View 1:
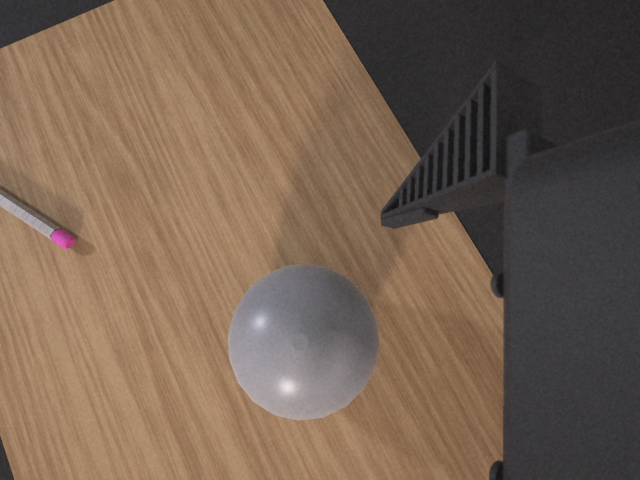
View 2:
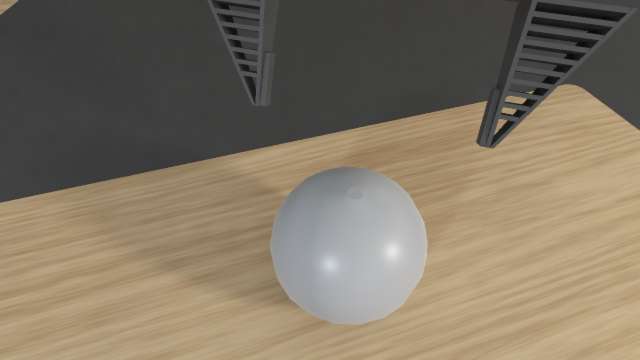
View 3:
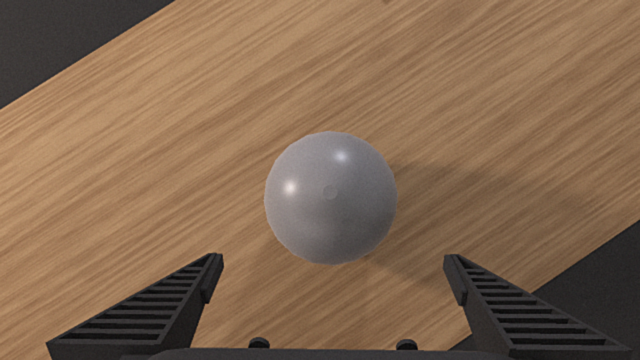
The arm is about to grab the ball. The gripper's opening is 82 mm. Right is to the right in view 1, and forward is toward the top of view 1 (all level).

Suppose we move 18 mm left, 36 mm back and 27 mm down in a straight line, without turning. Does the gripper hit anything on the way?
Yes
